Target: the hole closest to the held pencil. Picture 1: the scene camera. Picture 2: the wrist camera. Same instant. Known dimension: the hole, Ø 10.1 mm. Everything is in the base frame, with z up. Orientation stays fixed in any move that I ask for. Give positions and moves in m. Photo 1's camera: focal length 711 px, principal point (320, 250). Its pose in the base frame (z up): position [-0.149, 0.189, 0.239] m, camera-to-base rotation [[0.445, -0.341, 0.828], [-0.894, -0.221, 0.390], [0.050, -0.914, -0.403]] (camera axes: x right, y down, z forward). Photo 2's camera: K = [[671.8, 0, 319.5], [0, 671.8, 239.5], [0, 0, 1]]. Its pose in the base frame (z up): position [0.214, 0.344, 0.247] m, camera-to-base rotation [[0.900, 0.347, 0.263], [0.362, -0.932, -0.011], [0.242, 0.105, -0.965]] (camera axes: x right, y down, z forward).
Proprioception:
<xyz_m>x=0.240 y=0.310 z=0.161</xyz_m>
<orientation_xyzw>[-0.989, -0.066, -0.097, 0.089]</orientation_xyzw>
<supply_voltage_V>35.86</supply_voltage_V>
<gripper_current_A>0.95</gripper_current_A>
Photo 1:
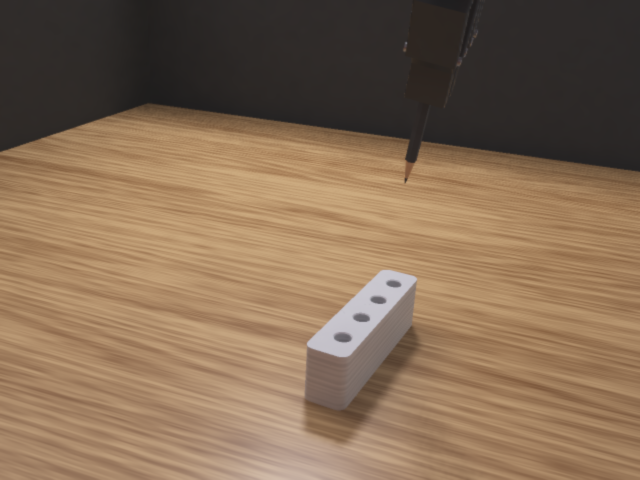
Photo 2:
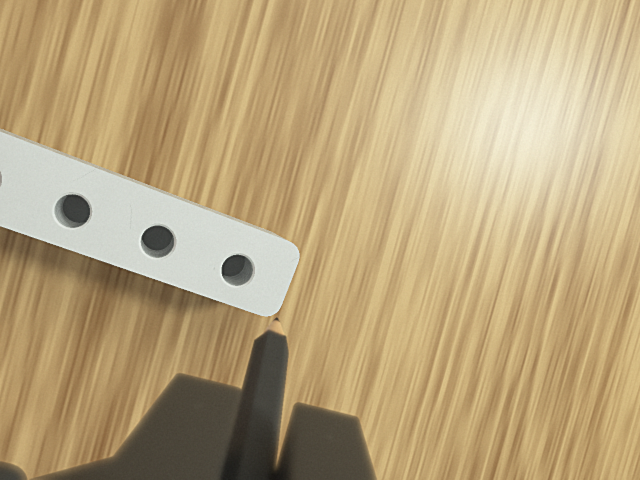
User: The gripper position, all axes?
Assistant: x=0.240 y=0.310 z=0.161
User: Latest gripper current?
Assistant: 0.95 A
